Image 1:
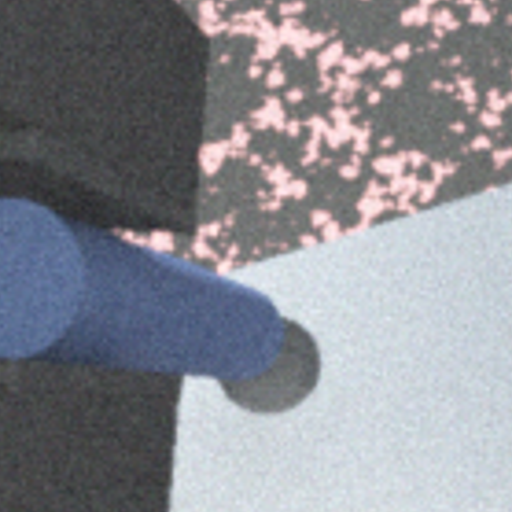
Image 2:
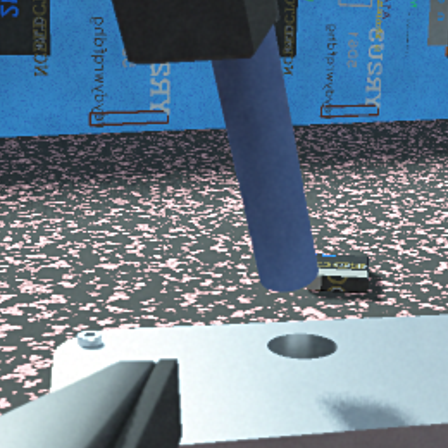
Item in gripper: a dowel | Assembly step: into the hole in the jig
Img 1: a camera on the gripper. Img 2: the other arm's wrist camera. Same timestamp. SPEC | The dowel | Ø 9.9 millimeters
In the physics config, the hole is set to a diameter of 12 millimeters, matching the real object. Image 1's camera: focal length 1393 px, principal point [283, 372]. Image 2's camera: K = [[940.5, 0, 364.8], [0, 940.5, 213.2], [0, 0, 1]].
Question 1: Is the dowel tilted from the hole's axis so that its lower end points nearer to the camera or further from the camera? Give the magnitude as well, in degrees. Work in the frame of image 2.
18° further

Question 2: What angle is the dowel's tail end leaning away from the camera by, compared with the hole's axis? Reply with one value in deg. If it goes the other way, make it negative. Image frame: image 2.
-18

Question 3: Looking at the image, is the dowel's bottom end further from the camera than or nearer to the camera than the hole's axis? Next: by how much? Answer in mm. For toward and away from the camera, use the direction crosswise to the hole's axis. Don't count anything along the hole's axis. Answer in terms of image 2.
1 mm nearer

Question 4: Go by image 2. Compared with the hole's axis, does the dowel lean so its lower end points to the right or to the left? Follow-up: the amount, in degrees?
11° right
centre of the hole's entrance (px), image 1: [268, 363]
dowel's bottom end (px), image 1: [236, 332]
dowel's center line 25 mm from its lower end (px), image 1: [168, 316]
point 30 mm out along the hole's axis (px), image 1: [251, 247]
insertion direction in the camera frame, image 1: [0.04, 0.35, 0.94]
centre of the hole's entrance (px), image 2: [302, 345]
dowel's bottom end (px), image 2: [289, 274]
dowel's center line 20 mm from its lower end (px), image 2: [268, 169]
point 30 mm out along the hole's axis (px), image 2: [309, 173]
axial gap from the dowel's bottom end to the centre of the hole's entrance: 13 mm
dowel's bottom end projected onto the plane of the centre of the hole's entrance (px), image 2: [286, 348]
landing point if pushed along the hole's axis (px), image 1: [245, 376]
